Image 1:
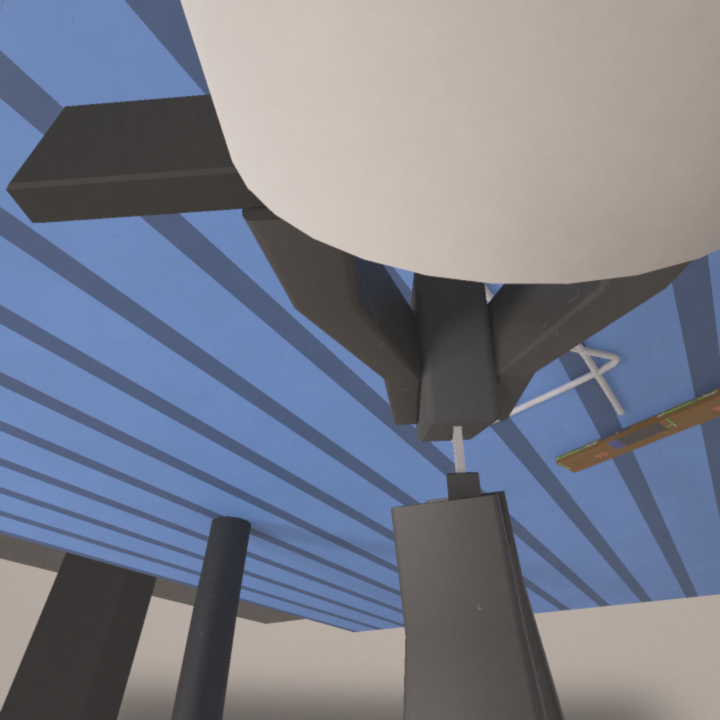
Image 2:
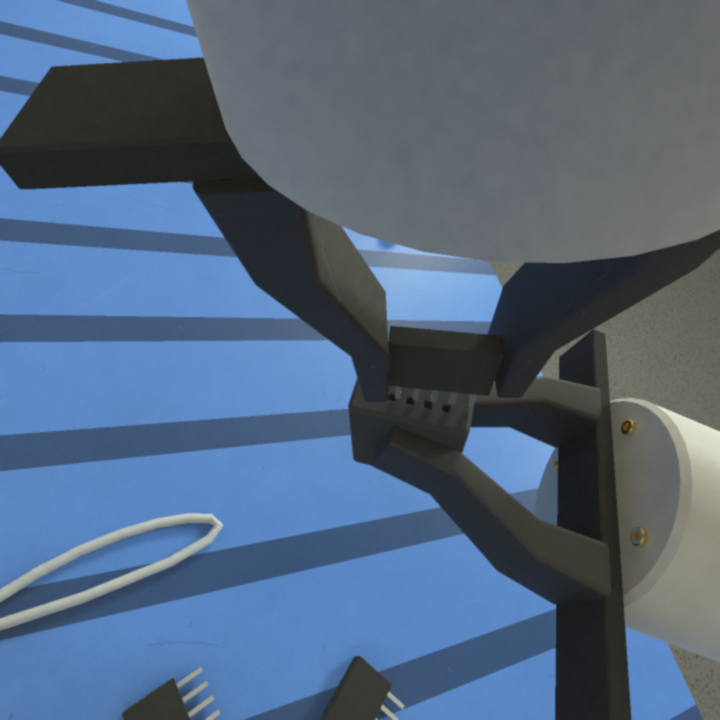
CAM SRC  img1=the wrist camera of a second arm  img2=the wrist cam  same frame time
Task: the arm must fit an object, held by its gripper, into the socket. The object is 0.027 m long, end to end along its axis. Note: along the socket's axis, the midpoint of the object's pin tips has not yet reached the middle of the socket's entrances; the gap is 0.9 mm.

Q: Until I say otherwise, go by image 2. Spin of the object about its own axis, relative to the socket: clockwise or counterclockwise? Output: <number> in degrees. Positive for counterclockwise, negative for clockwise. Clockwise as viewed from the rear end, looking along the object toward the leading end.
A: 6.9

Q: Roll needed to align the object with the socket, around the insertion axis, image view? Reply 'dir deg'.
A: cw 6.9

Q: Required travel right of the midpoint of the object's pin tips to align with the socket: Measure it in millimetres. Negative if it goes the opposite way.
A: -6.6

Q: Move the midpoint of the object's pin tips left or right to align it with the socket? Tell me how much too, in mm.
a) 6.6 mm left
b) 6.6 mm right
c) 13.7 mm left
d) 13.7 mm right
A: a

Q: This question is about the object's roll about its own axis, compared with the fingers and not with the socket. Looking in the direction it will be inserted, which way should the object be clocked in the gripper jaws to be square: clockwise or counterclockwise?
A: Counterclockwise

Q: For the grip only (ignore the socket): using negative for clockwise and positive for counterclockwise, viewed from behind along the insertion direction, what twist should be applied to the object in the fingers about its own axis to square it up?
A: 8.4°
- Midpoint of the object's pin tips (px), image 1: [456, 433]
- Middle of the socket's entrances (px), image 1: [457, 432]
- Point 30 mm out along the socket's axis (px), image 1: [471, 570]
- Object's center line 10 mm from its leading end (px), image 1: [461, 479]
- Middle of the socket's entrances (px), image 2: [409, 400]
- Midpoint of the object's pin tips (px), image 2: [433, 400]
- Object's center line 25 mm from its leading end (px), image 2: [444, 343]
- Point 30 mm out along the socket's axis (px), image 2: [417, 331]
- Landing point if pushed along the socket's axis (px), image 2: [433, 401]
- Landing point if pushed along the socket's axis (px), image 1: [456, 429]
